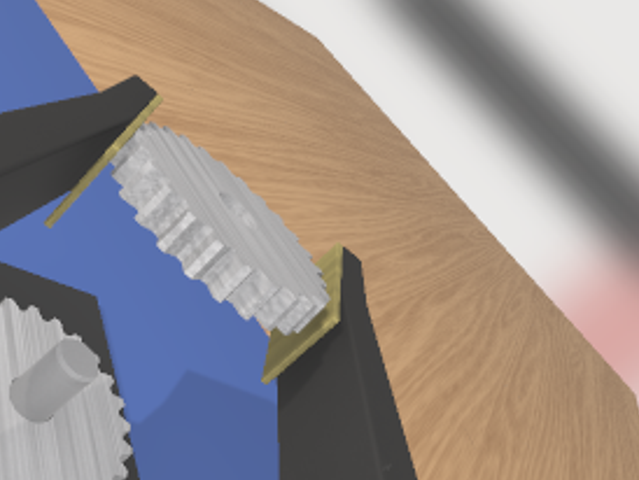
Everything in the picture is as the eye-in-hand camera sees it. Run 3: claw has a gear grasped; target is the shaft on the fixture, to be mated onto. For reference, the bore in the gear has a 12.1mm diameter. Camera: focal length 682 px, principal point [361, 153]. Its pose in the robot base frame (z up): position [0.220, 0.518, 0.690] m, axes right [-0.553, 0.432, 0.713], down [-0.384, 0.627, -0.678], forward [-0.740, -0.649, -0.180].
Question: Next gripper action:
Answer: Tilt the gear's rear end 5° down in the image and 4° closer to the camera, pivoting on its leading end. Shift the gear 0.9 mm down in the image and 7.6 mm closer to the camera. Then guide it straight on.
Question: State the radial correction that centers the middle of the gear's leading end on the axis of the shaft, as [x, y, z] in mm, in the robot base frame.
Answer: [4.9, 5.9, 0.4]
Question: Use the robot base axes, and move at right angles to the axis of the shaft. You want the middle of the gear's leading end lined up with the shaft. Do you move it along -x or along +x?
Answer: +x
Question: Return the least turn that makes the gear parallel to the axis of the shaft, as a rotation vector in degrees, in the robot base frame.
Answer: [-6, 0, -1]
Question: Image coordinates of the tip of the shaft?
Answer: [80, 357]
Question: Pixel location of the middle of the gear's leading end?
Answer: [212, 238]
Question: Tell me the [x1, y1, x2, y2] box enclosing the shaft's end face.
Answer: [61, 339, 98, 377]
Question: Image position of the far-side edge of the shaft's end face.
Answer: [90, 349]
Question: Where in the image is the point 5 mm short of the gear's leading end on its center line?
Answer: [228, 222]
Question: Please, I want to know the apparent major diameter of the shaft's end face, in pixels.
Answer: 44
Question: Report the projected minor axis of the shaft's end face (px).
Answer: 28
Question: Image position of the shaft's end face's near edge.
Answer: [69, 367]
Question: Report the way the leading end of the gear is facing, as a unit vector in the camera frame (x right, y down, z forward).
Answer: [-0.70, 0.71, 0.05]
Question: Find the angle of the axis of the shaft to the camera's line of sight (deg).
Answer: 56
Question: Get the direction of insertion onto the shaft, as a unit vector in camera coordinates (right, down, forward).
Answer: [-0.76, 0.64, 0.12]
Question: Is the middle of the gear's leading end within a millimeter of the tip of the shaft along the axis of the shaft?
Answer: no
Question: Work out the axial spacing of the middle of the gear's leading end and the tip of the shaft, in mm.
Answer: 38.1
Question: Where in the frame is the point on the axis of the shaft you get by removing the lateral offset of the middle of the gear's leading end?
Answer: [205, 249]
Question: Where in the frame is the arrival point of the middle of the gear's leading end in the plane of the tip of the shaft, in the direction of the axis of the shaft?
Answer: [92, 341]
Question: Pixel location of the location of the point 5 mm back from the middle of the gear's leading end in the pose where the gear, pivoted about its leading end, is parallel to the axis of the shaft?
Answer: [229, 224]
